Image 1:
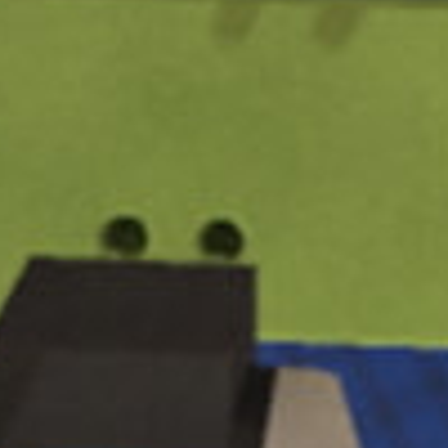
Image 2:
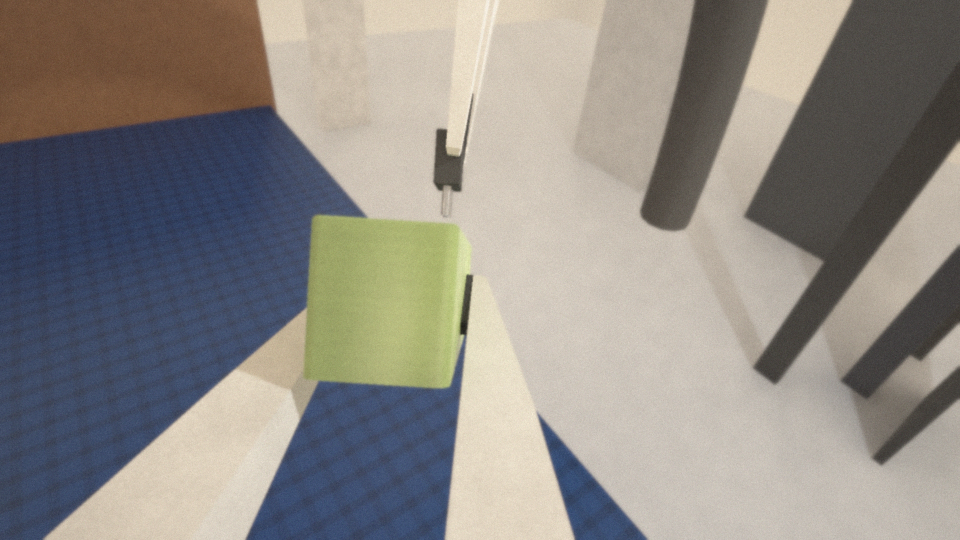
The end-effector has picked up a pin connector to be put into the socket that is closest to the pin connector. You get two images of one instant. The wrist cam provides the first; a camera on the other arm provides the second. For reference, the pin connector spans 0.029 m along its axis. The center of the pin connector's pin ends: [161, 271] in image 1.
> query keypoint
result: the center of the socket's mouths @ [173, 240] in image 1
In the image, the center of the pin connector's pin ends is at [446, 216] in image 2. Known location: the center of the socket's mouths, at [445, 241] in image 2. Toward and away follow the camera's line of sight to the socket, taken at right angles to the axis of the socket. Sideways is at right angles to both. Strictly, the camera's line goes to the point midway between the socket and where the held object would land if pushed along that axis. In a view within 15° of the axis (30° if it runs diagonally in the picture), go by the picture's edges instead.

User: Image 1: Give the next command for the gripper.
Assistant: It's lined up and straight, so slide it straight in.
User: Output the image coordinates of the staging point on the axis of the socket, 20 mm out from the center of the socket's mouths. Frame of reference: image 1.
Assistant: [142, 324]
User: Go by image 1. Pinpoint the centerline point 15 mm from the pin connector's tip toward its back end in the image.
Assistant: [136, 338]
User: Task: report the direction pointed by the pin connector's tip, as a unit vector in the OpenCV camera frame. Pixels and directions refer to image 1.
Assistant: [0.02, -0.36, 0.93]
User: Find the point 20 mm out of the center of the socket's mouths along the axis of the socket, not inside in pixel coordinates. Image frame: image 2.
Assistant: [449, 185]
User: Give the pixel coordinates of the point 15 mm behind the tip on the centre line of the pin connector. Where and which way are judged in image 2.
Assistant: [448, 174]
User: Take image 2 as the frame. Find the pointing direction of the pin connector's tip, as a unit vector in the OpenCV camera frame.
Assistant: [-0.06, 1.00, 0.01]
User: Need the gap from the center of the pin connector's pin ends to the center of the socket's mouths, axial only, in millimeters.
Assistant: 8.8 mm
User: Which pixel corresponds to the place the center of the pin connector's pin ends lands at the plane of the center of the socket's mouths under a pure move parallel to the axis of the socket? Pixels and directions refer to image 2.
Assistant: [444, 241]
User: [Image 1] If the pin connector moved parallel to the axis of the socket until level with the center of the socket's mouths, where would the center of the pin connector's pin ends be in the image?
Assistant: [173, 236]
